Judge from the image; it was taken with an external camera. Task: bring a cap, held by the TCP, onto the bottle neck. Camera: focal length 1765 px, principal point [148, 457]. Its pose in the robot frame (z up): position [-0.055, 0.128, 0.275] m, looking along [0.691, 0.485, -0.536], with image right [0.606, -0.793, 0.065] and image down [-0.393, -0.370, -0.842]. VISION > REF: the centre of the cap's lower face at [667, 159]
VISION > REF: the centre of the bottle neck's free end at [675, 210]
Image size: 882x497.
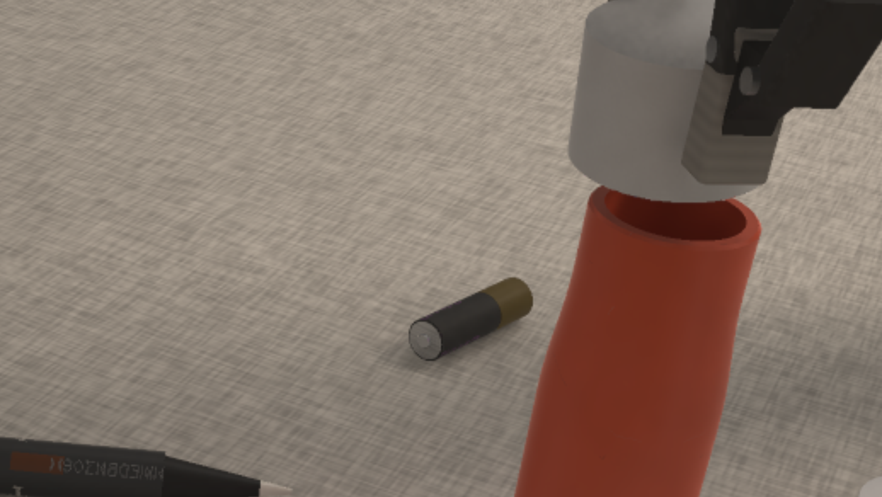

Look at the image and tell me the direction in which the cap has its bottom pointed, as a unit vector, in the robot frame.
[0.08, -0.03, -1.00]
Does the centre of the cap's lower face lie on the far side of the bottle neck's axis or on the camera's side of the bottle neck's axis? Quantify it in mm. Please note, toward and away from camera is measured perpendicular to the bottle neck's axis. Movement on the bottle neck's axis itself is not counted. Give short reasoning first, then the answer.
Bottom at [667, 159], bottle neck at [675, 210]
Gap along the axis ≈ 10.9 mm
Pushed straight on, it lands at [654, 210]
Its miss has a component of 3.8 px towards the camera
Scale that way ≈ 1.96 px/mm
Offset = 3.8 / 1.96 = 1.9 mm
Final answer: Camera's side, 1.9 mm
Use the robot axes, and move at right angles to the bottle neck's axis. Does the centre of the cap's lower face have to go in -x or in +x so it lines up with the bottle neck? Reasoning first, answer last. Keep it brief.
Move right ≈ 3.7 mm, along [0.31, -0.95, 0.00]
Move away from the camera ≈ 1.9 mm, along [0.95, 0.31, 0.00]
x: 3.7 × 0.31 + 1.9 × 0.95 = 3.0 mm
Final answer: +x
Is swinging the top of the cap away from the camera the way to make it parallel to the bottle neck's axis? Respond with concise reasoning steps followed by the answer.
Bottom at [667, 159]
20 mm back along its center line: [684, 61]
If it were straight, that would be at [690, 59]
The difference has a component of 2.2 px towards the camera
At about 1.69 px/mm, that's 2.2 / 1.69 = 1.3 mm
Its top leans asin(1.3 / 20) = 4° that way, so its bottom points away from the camera
Final answer: Yes
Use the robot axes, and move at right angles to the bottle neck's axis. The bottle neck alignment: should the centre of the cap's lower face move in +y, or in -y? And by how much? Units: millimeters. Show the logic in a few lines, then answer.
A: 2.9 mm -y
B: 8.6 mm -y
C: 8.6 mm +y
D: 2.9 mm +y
Move right ≈ 3.7 mm, along [0.31, -0.95, 0.00]
Move away from the camera ≈ 1.9 mm, along [0.95, 0.31, 0.00]
y: 3.7 × -0.95 + 1.9 × 0.31 = -2.9 mm
Final answer: A
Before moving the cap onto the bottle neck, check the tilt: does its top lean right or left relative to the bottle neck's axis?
Left
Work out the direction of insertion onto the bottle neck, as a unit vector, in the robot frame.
[0.00, 0.00, -1.00]
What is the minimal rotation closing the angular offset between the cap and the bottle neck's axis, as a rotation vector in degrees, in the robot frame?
[2, 5, 0]
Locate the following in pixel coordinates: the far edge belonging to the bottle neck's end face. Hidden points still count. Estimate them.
[681, 180]
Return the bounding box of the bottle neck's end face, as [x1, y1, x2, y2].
[592, 177, 758, 246]
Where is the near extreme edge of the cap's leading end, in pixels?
[656, 201]
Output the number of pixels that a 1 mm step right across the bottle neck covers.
5.2
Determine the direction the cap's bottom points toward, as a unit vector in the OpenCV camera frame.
[0.01, 0.82, 0.57]
